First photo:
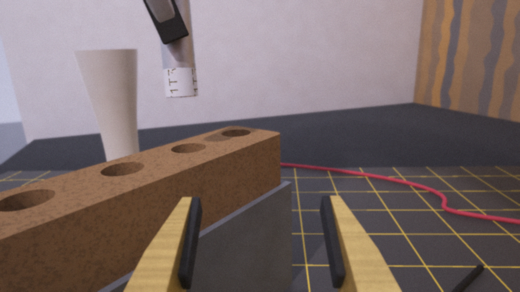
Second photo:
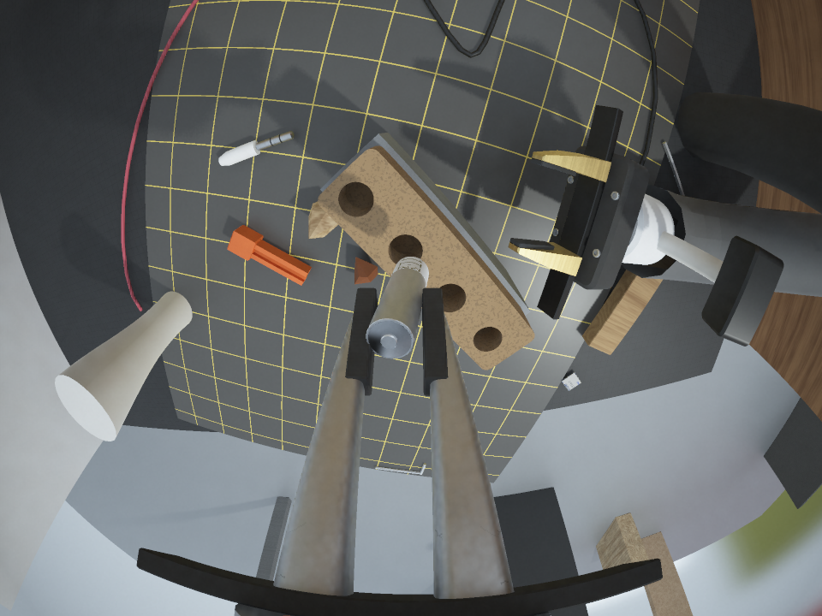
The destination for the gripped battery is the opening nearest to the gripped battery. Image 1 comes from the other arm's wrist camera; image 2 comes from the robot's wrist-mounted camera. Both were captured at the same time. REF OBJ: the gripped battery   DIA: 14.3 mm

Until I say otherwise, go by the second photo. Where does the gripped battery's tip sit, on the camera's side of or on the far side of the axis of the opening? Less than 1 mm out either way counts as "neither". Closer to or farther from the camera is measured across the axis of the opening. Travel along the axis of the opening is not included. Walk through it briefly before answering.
The second photo: leading end at (411, 272), opening at (405, 251)
The first photo: leading end at (182, 97), opening at (188, 147)
Let g be the gap along the axis, d the offset away from the second photo's camera, and s the offset to the right in the second photo
s ≈ 3.1 mm
In the second photo it looks 8.7 mm out along the axis: 0.34 g + 0.94 d - 0.03 s = 8.7
In the first photo it looks 23.1 mm out along the axis: 0.96 g + 0.02 d - 0.28 s = 23.1
Solving: g = 25.0 mm, d = 0.3 mm
So: neither
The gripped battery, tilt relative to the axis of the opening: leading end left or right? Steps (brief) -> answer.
Leading end at (411, 272)
50 mm back along its center line: (389, 340)
If it were straight, that would be at (411, 340)
The difference has a component of 21.6 px left
At about 3.45 px/mm, that's 21.6 / 3.45 = 6.3 mm
Its tail end leans asin(6.3 / 50) = 7° that way, so its leading end points right
So: Right
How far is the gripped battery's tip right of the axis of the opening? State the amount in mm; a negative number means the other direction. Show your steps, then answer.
Leading end at (411, 272), opening at (405, 251)
Gap along the axis ≈ 24.9 mm
Pushed straight in, it lands at (411, 251)
Its miss has a component of 6.5 px right
Scale that way ≈ 2.09 px/mm
Offset = 6.5 / 2.09 = 3.1 mm
So: 3.1
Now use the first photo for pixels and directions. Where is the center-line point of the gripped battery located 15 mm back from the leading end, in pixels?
(178, 63)
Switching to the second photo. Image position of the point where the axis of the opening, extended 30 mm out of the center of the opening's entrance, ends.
(404, 276)
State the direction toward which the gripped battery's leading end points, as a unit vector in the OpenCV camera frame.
[0.13, -0.48, 0.87]
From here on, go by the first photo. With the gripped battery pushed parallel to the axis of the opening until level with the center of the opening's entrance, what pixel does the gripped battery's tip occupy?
(187, 149)
